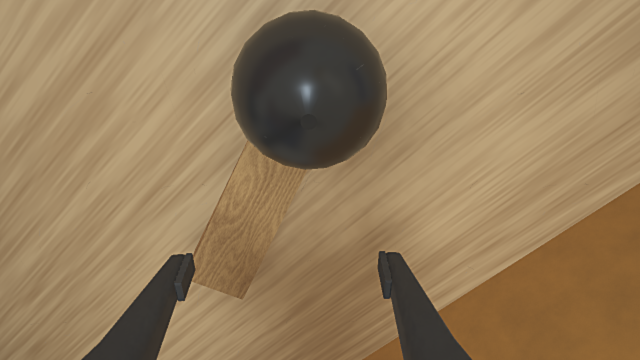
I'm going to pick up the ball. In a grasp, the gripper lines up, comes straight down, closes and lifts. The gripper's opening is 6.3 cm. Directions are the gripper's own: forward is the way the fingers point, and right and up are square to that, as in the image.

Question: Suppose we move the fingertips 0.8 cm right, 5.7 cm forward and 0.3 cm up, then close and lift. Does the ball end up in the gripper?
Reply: No

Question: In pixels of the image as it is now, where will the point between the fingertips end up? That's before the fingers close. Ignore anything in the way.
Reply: (309, 173)

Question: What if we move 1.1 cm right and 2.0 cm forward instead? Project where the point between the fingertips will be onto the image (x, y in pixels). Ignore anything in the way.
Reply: (317, 225)

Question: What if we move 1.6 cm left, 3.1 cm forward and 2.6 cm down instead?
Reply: (255, 261)

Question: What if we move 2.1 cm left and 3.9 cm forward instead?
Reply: (240, 199)

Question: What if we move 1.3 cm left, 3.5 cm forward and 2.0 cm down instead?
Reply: (261, 243)

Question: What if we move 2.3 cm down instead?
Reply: (288, 307)

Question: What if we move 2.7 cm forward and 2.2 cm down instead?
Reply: (291, 259)

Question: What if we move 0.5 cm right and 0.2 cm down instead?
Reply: (302, 263)

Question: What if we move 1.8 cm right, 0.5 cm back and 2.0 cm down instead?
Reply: (337, 310)
